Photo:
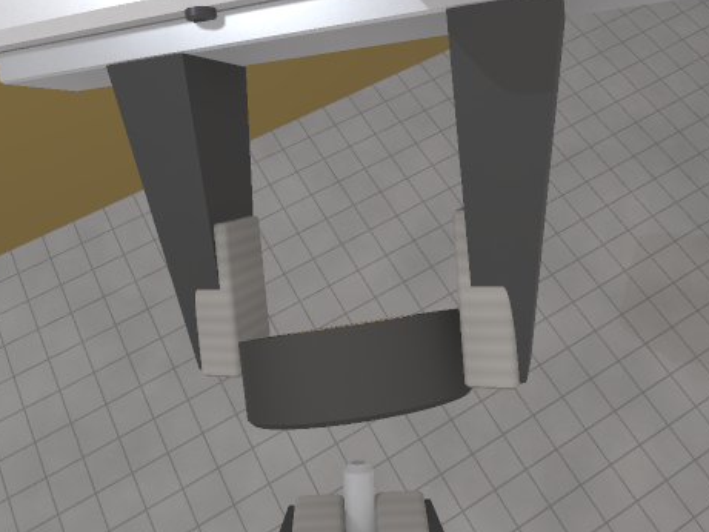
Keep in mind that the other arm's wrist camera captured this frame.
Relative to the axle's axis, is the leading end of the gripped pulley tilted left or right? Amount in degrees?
right, 6°

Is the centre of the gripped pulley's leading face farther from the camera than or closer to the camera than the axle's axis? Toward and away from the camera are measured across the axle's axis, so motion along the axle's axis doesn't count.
farther

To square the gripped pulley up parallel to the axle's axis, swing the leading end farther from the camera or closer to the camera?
farther

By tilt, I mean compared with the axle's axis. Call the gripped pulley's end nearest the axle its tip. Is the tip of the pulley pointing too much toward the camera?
Yes

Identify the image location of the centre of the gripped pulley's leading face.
[361, 404]

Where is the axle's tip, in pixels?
[357, 462]

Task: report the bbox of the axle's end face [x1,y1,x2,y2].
[349, 460, 365, 464]

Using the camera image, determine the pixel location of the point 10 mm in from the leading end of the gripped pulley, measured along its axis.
[352, 344]

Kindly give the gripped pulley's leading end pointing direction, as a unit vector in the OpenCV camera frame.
[0.15, 0.97, -0.17]

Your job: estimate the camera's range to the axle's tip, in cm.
11.1 cm

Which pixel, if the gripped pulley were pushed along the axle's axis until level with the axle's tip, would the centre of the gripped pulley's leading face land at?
[363, 459]
